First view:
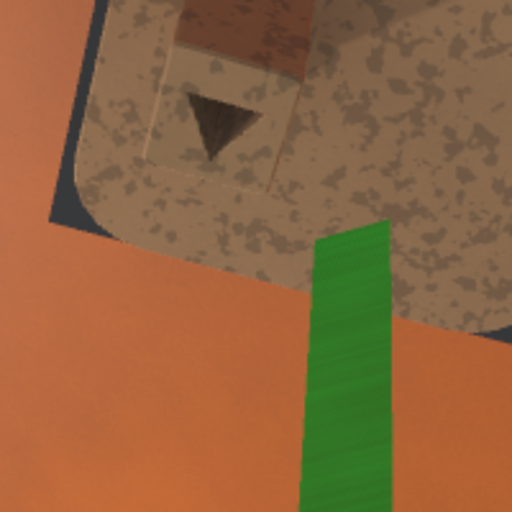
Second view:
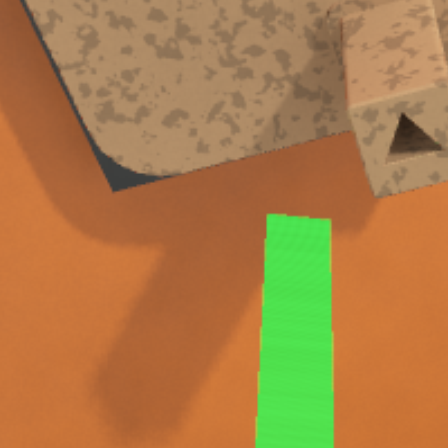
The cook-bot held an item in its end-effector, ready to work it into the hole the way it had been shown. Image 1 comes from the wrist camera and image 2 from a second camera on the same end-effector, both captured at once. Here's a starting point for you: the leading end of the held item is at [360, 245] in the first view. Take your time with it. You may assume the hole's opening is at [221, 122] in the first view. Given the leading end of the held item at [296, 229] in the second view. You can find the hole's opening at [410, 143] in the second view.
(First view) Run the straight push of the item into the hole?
Not yet. Twist the item 37° clockwise, as seen from its rear end. Shift the item 17 mm left and 3 mm to the near side. Then slide it straight in.
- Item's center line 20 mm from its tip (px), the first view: [357, 368]
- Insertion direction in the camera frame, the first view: [0.02, -0.63, 0.77]
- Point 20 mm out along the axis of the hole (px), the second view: [423, 225]
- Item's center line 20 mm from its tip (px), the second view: [294, 329]
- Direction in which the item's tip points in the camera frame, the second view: [-0.01, -0.65, 0.76]
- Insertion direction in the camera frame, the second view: [-0.02, -0.64, 0.77]
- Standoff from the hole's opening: 15 mm
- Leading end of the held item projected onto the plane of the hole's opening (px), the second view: [295, 168]
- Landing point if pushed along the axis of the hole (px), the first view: [364, 168]

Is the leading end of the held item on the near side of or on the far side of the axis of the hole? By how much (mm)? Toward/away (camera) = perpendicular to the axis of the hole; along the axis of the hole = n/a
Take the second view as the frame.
3 mm to the far side
